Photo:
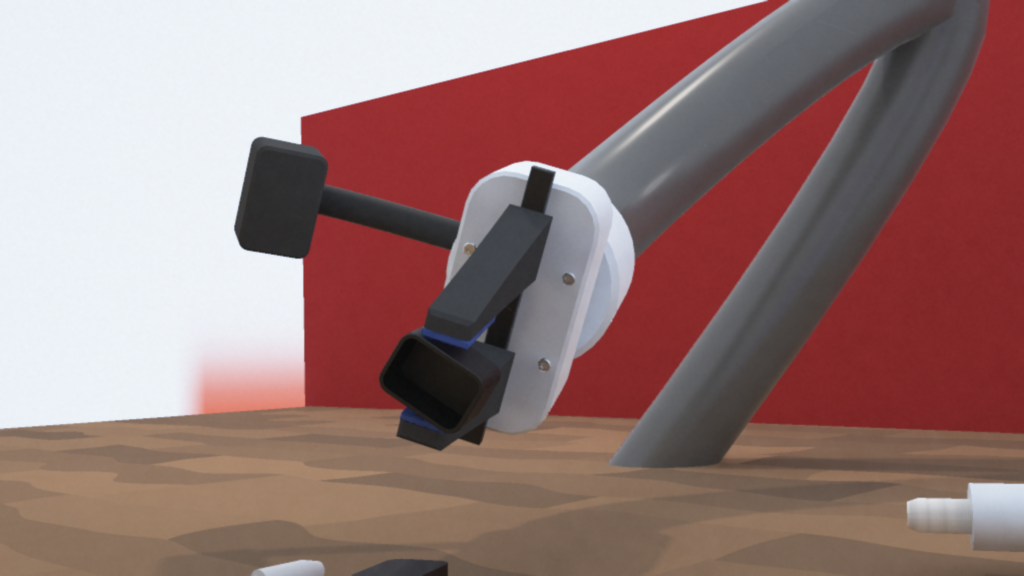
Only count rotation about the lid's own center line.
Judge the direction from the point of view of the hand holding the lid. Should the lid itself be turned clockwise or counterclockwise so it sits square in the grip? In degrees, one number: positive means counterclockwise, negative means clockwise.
-16
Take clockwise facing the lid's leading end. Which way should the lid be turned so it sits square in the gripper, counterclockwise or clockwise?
counterclockwise
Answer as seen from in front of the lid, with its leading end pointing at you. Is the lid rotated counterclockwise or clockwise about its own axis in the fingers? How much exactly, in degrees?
16 degrees clockwise
